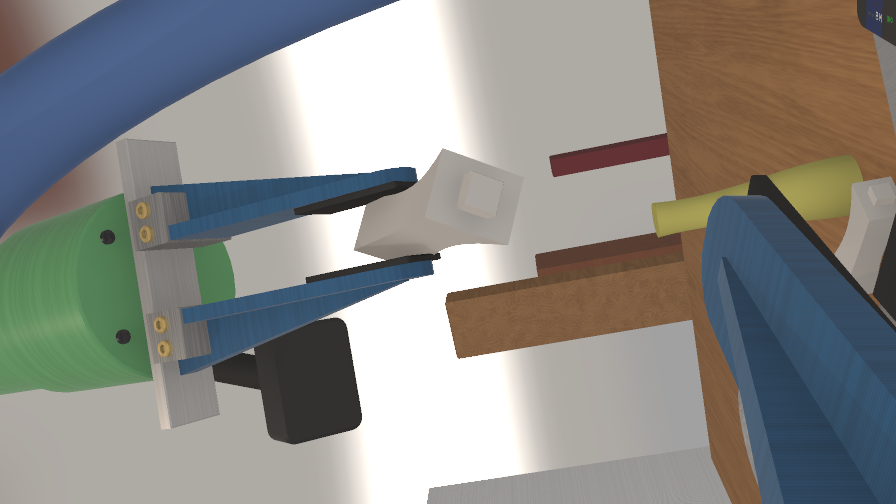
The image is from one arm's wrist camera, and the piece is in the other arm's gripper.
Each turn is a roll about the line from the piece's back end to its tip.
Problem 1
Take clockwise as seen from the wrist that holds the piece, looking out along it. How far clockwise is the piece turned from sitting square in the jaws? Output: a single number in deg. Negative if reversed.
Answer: -25
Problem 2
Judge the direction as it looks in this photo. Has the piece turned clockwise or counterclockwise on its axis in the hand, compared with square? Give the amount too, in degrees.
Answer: clockwise, 25°
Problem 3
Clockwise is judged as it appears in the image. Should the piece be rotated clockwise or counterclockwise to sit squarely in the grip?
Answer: counterclockwise
